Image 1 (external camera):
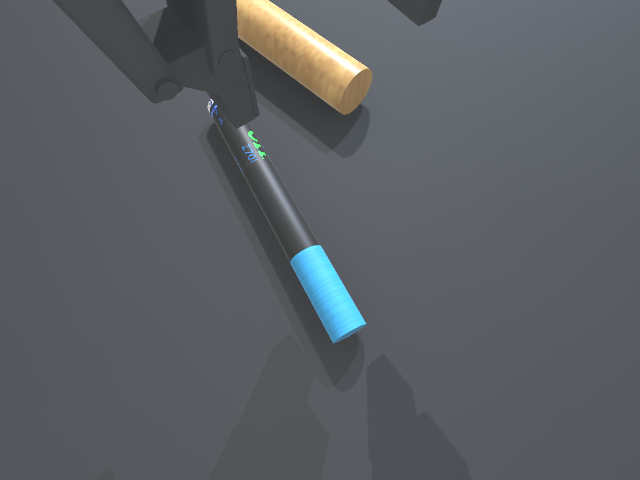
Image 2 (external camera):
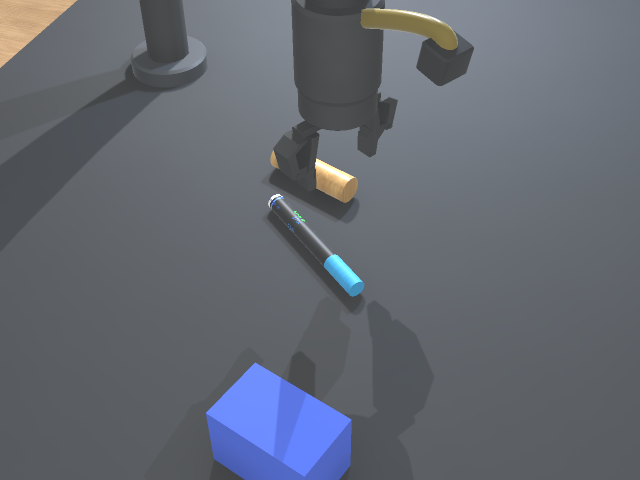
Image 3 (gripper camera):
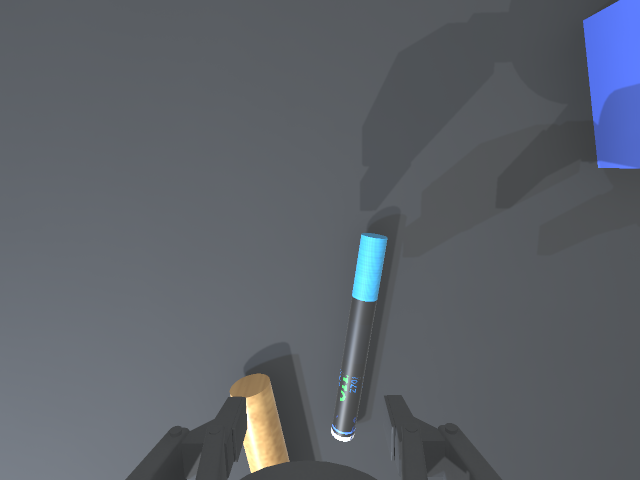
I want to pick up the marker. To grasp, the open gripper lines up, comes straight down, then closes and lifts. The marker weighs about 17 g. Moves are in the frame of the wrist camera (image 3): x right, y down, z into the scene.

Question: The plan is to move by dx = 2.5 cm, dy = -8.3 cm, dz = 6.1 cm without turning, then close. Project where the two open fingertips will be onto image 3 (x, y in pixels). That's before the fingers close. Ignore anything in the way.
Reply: (305, 233) and (406, 231)

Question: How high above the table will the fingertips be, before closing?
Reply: 0.8 cm

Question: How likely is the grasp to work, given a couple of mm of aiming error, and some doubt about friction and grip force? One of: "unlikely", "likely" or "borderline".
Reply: likely
